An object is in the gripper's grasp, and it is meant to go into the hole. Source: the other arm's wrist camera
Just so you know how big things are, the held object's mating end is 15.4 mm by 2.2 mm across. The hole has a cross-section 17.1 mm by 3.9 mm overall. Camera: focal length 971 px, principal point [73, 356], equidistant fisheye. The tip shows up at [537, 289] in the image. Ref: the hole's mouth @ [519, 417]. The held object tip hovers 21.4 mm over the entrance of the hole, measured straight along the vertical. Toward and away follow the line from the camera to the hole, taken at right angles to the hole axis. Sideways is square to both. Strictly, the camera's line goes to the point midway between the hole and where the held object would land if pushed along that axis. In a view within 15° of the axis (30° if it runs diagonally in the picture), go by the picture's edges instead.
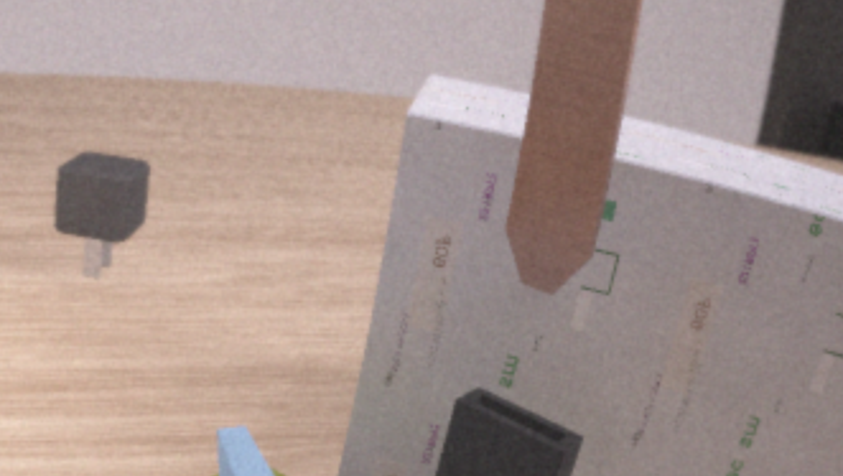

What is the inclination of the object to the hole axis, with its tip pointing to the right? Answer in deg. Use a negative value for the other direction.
+0.3
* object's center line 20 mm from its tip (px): [563, 170]
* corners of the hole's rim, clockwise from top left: [472, 401], [483, 395], [567, 435], [558, 442]
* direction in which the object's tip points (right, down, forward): [-0.06, 0.91, 0.42]
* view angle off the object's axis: 73.8°
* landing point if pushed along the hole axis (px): [507, 405]
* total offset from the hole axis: 4.5 mm
